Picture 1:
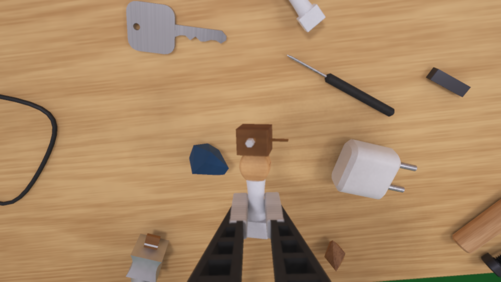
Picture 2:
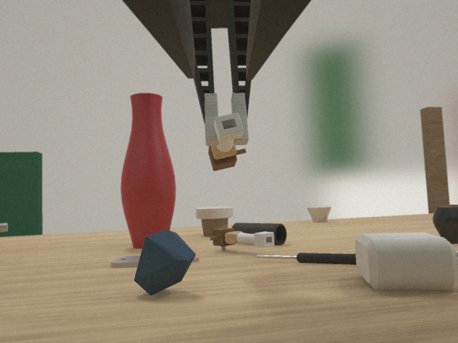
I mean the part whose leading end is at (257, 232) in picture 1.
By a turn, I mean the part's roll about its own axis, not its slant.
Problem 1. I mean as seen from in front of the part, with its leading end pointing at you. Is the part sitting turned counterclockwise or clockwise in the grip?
Counterclockwise
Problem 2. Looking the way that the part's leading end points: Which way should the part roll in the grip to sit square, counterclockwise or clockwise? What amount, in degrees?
12° counterclockwise
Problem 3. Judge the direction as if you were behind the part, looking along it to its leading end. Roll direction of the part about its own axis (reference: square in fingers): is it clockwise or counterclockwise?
Clockwise
